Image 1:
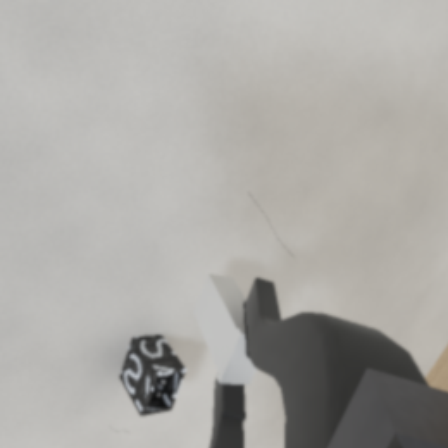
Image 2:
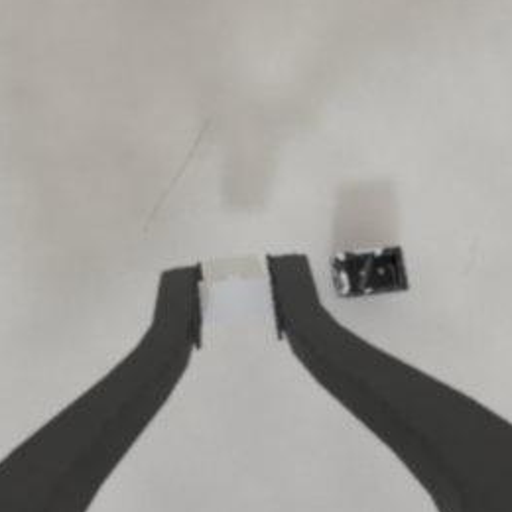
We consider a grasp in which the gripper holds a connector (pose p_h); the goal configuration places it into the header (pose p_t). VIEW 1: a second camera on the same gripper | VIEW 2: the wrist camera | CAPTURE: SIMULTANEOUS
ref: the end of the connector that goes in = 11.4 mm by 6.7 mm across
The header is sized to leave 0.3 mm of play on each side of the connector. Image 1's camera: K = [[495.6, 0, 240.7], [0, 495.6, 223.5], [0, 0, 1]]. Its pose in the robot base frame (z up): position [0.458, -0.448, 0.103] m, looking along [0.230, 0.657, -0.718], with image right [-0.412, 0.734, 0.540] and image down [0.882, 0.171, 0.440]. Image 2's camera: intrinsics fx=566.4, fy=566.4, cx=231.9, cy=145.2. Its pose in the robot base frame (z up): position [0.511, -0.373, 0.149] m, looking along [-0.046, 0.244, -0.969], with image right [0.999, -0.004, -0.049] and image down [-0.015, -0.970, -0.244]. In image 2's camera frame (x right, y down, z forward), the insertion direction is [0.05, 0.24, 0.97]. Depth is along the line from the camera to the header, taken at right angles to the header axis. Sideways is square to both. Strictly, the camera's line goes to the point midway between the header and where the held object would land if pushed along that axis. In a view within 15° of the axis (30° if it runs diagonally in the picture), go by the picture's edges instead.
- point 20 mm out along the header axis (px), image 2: x=393, y=268
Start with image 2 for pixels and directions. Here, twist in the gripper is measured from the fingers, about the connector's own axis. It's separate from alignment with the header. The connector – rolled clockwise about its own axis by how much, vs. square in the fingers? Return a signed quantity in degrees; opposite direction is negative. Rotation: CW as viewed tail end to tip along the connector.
0.8
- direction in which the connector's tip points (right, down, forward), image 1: [-0.33, -0.45, 0.83]
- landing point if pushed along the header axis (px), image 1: x=210, y=291
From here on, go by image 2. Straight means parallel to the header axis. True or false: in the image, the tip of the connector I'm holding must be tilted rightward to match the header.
True
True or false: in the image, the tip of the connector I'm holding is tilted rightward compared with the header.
False
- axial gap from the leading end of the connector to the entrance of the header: 1.1 mm
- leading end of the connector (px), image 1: x=212, y=294
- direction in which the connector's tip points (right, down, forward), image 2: [-0.02, 0.01, 1.00]
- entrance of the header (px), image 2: x=373, y=271
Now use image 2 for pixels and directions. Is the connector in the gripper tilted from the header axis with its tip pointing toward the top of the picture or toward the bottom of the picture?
up
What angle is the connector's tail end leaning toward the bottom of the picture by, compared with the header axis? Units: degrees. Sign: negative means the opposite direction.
13.3
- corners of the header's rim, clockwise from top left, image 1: x=157, y=375, x=181, y=372, x=169, y=407, x=145, y=412
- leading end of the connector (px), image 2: x=233, y=272
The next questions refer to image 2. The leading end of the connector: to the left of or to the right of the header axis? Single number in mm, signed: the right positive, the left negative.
-31.2
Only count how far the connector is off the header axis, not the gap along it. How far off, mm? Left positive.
31.2 mm
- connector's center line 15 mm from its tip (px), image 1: x=231, y=332
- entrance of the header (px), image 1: x=163, y=392
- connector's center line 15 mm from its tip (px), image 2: x=235, y=288
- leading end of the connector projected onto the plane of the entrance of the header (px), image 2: x=233, y=272
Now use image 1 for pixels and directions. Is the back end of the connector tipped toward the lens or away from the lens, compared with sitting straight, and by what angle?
Toward the lens, 8.1°
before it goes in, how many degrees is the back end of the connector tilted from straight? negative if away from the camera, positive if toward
+8.1°
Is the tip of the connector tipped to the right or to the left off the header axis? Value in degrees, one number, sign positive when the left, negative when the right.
-11.4
